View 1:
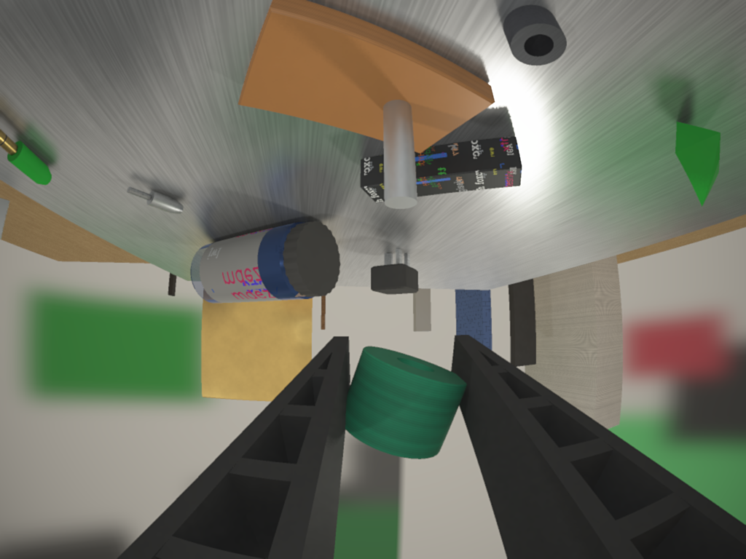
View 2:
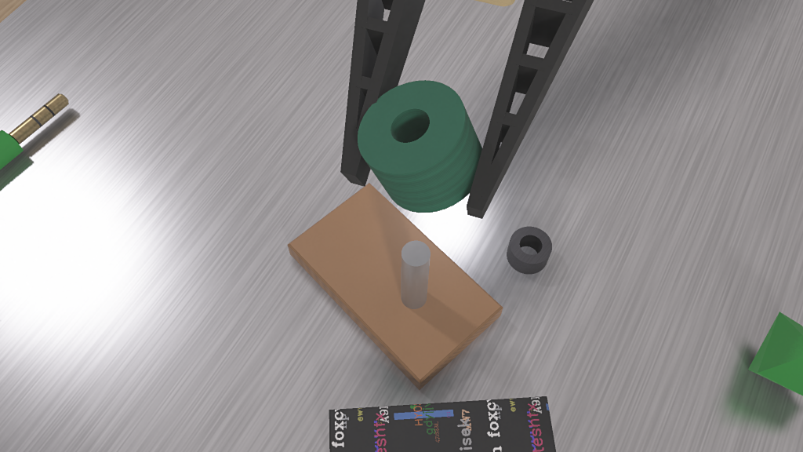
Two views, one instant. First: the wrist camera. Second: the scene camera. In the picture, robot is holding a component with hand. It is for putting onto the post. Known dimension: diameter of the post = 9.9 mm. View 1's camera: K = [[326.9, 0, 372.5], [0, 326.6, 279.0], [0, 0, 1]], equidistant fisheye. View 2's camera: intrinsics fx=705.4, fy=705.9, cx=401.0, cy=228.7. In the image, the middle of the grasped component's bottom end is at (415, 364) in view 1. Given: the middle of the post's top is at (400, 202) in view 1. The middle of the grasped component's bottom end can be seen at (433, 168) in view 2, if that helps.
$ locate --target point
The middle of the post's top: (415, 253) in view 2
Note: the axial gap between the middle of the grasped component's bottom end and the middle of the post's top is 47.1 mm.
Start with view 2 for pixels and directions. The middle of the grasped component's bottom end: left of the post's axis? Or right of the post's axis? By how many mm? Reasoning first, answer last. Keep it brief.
Leading end at (433, 168), post at (415, 253)
Gap along the axis ≈ 47.1 mm
Pushed straight on, it lands at (427, 246)
Its miss has a component of 11.4 px right
Scale that way ≈ 2.94 px/mm
Offset = 11.4 / 2.94 = 3.9 mm
So: Right, 3.9 mm

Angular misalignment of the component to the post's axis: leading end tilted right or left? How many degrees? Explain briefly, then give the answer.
Leading end at (433, 168)
20 mm back along its center line: (410, 126)
If it were straight, that would be at (436, 124)
The difference has a component of 26.1 px left
At about 3.85 px/mm, that's 26.1 / 3.85 = 6.8 mm
Its back end leans asin(6.8 / 20) = 20° that way, so its leading end points right
So: Right, 20°

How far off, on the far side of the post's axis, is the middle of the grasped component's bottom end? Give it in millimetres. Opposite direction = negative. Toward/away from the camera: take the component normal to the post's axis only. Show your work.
View 2: leading end at (433, 168), post at (415, 253)
View 1: leading end at (415, 364), post at (400, 202)
Let g be the gap along the axis, d the offset away from view 2's camera, and s the offset to the right in view 2
s ≈ 3.9 mm
In view 2 it looks 24.3 mm out along the axis: 0.46 g + 0.89 d - 0.02 s = 24.3
In view 1 it looks 42.1 mm out along the axis: 0.92 g - 0.38 d - 0.06 s = 42.1
Solving: g = 47.2 mm, d = 3.0 mm
So: 3.0

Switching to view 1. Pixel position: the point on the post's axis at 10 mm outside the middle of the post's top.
(401, 234)

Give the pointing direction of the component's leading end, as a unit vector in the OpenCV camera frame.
[0.32, -0.94, 0.05]

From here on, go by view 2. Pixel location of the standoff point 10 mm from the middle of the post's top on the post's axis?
(416, 239)

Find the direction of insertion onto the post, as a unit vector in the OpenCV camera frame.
[0.00, 0.49, 0.87]

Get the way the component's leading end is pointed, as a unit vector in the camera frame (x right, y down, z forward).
[0.34, 0.47, 0.82]

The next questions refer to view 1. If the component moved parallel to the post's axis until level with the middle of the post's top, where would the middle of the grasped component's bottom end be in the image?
(412, 198)
